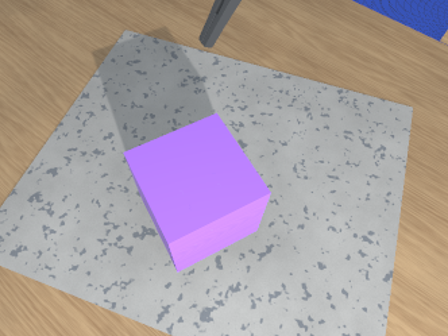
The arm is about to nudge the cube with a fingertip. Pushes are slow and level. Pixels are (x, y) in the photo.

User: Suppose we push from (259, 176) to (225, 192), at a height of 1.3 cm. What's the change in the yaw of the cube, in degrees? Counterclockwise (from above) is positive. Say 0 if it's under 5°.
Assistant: 0
